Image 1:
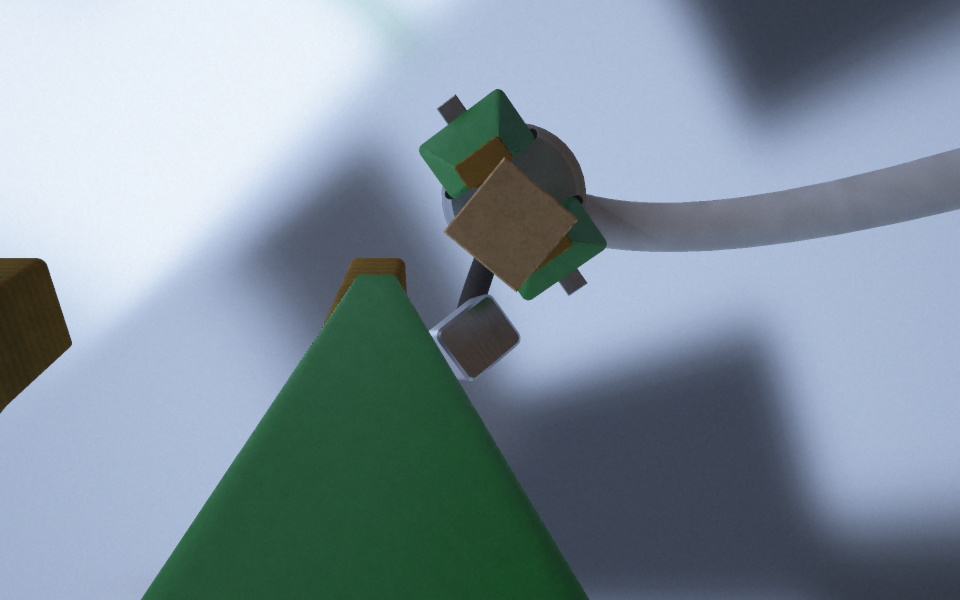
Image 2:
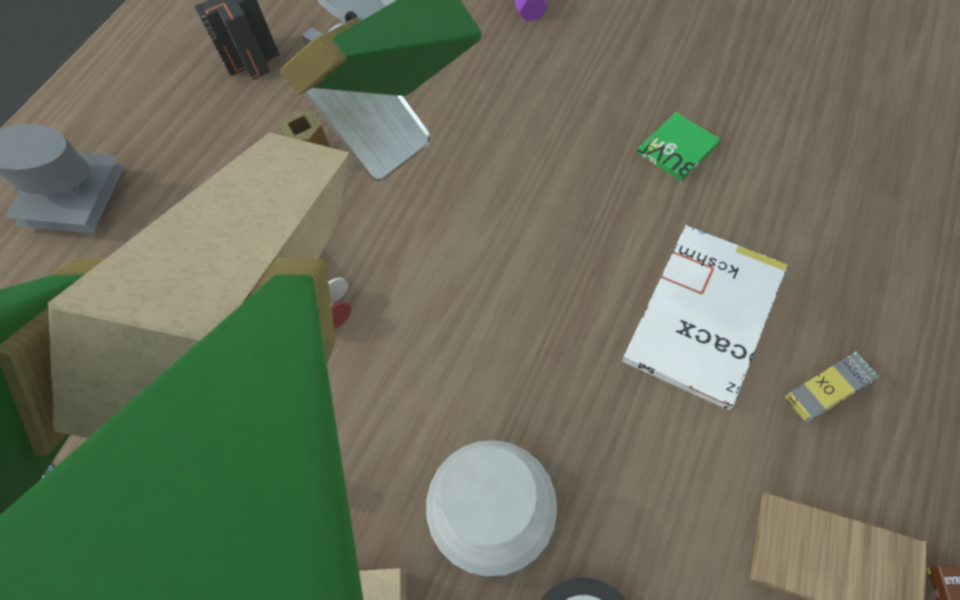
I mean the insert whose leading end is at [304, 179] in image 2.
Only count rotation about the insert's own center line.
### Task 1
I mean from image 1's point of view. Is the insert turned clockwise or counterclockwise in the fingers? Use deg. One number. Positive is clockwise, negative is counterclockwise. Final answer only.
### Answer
-15

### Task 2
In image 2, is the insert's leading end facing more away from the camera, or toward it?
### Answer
Away
